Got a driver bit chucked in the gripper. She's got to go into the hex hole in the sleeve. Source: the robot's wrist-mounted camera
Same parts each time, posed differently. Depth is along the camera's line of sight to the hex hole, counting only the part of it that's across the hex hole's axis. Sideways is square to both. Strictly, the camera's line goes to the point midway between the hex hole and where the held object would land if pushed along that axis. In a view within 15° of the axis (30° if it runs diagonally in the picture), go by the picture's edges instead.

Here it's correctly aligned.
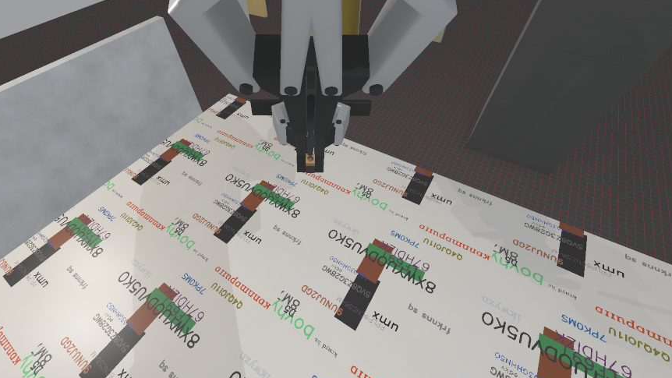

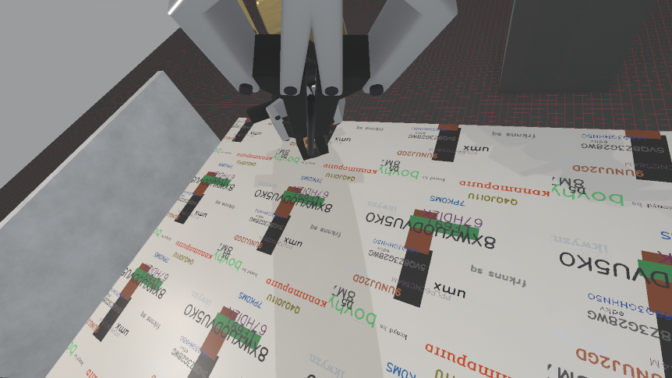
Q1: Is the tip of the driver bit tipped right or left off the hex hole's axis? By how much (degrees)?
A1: 11° left

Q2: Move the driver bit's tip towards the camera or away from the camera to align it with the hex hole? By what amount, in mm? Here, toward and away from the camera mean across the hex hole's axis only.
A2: 9.8 mm away

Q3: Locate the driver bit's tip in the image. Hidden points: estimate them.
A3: [310, 153]

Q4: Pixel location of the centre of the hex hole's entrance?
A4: [308, 141]

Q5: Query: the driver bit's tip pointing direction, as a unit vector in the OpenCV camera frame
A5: [0.01, 0.25, 0.97]

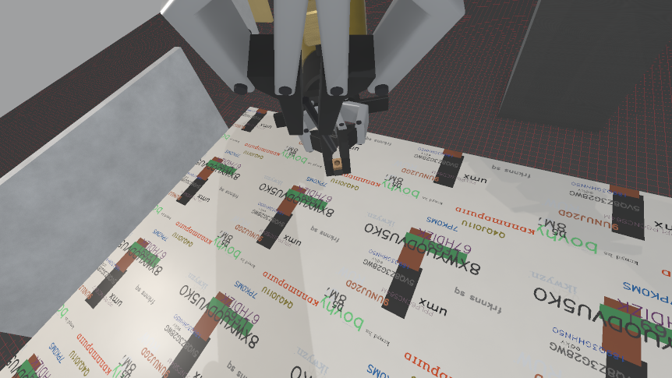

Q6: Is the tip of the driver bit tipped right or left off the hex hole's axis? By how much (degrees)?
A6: 8° right

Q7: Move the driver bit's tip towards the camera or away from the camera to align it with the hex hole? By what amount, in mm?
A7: 1.1 mm towards

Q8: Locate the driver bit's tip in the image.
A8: [334, 149]

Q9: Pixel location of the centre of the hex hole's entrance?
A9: [337, 162]

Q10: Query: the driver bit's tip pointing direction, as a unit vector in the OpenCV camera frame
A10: [0.28, 0.21, 0.94]

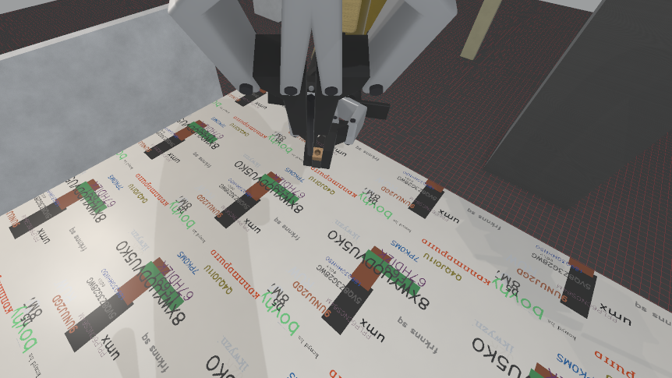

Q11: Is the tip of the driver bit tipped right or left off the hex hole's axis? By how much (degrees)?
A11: 0°

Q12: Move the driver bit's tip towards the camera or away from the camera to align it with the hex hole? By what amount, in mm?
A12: 2.8 mm away

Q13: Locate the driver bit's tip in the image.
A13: [310, 153]

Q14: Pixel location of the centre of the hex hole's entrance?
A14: [317, 152]

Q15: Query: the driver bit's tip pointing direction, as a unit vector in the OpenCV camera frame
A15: [0.01, 0.25, 0.97]

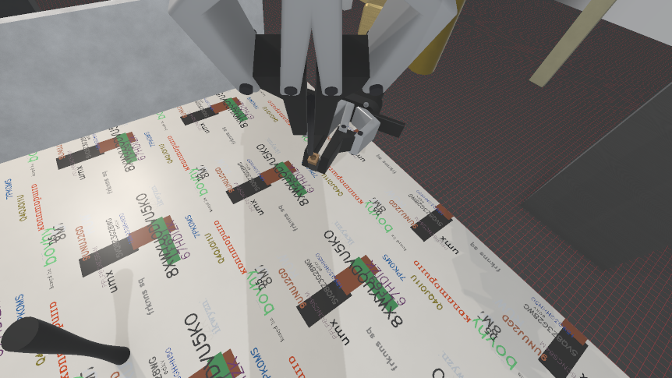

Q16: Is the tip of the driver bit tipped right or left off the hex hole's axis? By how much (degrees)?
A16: 3° left

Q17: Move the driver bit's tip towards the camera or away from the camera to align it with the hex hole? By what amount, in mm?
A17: 2.9 mm away

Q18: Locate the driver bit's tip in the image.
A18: [310, 153]

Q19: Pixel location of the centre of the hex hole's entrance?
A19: [313, 157]

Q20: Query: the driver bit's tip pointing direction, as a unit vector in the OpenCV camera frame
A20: [0.01, 0.25, 0.97]

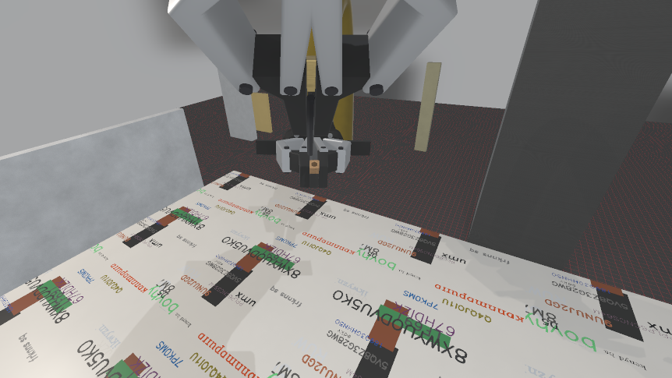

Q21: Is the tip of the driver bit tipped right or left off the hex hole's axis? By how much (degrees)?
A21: 0°

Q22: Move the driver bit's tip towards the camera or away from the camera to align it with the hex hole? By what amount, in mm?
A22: 1.2 mm towards

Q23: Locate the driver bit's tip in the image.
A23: [310, 153]

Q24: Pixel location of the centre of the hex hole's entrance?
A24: [314, 164]

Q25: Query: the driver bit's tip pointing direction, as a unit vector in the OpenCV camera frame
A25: [0.01, 0.25, 0.97]

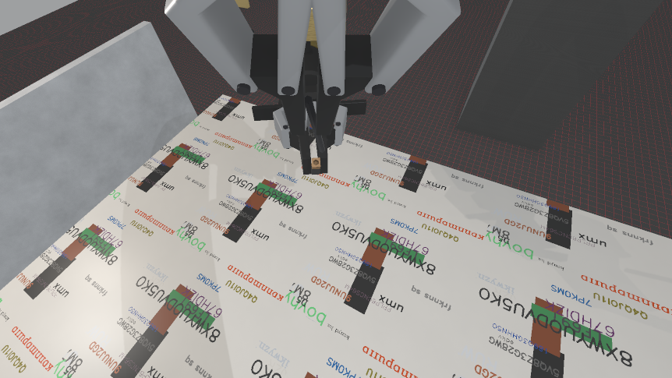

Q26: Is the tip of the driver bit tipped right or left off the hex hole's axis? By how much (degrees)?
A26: 8° right

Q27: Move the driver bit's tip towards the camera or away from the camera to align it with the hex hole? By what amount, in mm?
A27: 0.6 mm towards

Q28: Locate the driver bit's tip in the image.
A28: [322, 150]

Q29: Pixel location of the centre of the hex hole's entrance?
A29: [315, 162]

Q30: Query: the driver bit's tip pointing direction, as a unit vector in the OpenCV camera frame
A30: [0.15, 0.21, 0.97]

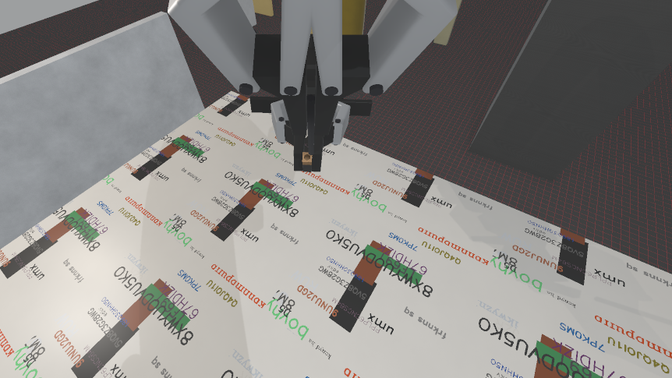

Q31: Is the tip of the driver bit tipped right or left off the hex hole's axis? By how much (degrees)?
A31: 0°

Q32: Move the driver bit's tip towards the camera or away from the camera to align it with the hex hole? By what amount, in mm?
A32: 0.5 mm towards

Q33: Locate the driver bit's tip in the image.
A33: [311, 152]

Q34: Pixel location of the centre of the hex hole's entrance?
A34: [307, 157]

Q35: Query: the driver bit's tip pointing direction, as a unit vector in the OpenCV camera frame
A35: [0.02, 0.24, 0.97]
